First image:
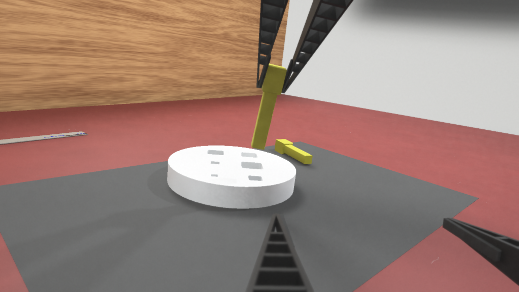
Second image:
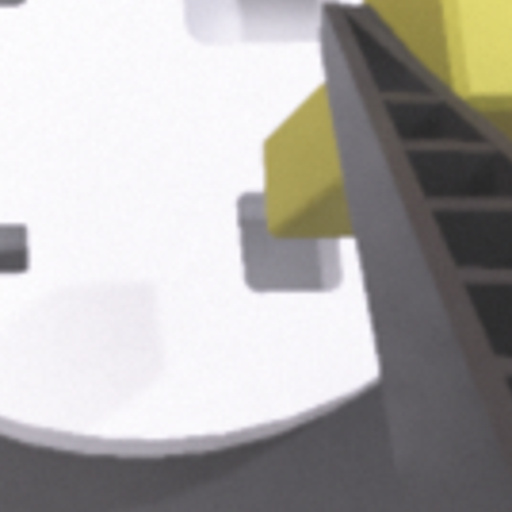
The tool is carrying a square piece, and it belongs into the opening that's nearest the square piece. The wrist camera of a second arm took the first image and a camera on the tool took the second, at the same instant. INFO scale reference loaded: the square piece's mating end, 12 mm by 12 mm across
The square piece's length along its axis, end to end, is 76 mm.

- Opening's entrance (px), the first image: (255, 178)
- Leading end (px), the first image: (257, 146)
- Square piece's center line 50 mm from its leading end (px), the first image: (269, 94)
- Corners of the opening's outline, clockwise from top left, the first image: (247, 175), (261, 176), (263, 181), (248, 180)
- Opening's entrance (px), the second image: (289, 240)
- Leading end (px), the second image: (312, 187)
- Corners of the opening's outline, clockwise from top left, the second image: (234, 190), (332, 187), (346, 291), (244, 294)
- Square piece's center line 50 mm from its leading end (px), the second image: (444, 84)
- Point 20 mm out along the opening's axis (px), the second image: (309, 205)
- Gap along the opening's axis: 31.4 mm
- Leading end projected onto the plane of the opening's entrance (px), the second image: (280, 243)
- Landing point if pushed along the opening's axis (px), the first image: (254, 178)
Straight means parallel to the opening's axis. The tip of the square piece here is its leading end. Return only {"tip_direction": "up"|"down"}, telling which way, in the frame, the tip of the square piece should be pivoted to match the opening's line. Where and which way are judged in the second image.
{"tip_direction": "down"}
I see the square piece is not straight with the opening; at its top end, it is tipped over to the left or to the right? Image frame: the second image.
It is tipped to the right.
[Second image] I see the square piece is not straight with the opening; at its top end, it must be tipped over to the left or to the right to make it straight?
It must be tipped to the left.
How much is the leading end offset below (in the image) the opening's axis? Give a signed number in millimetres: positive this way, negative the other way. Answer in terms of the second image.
+0.4
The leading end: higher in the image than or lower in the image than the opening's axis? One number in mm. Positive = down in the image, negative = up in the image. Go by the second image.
+0.4
